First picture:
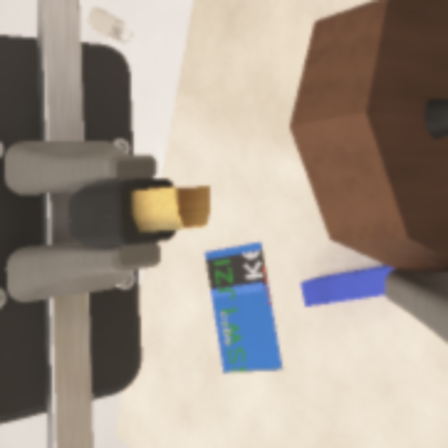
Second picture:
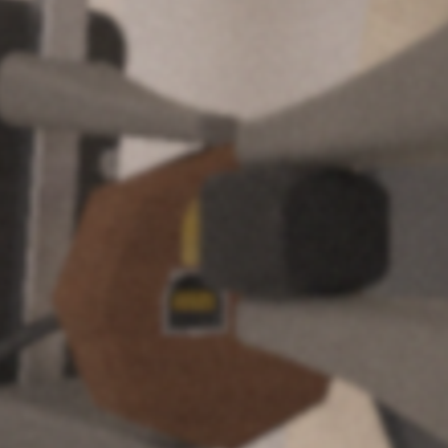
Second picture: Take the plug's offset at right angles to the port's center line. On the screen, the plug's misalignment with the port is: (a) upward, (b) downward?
(a) upward
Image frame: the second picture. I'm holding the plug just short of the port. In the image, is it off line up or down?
up
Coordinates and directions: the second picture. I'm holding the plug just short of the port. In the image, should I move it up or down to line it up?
down
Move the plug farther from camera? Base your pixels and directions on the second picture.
Yes
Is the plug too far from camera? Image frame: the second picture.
No
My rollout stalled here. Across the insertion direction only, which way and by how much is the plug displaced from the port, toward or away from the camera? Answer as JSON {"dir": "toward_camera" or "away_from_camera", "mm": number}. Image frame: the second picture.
{"dir": "toward_camera", "mm": 11.1}
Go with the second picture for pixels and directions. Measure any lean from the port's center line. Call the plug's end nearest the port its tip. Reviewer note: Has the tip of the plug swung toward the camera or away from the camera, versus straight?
The tip has swung 5° away from the camera.
